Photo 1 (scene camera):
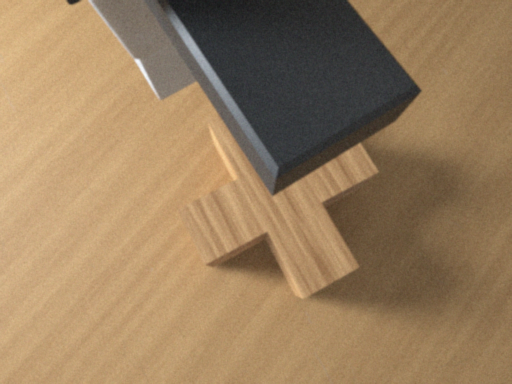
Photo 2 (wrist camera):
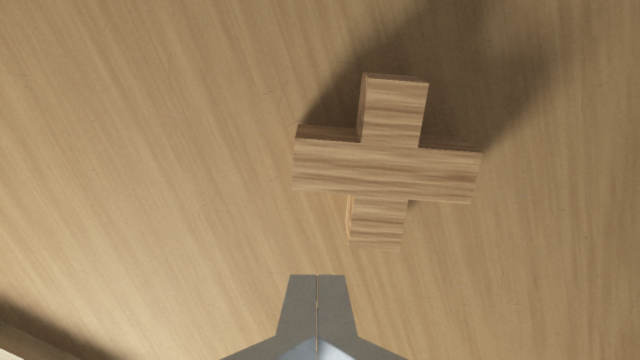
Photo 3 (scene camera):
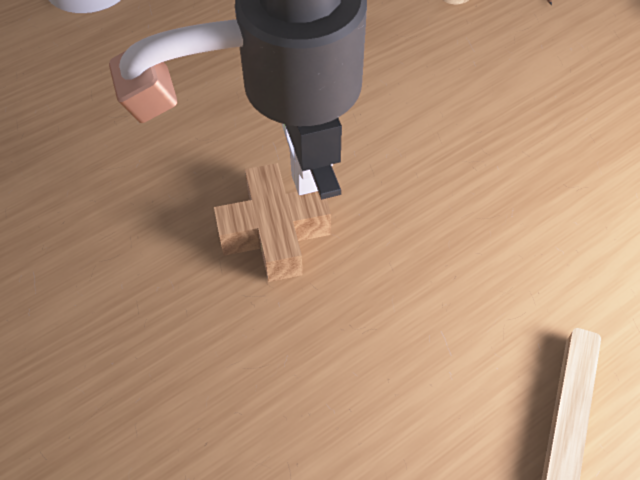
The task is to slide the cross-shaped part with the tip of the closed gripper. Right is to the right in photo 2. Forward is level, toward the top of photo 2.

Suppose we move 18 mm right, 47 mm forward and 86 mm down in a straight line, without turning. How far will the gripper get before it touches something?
About 83 mm
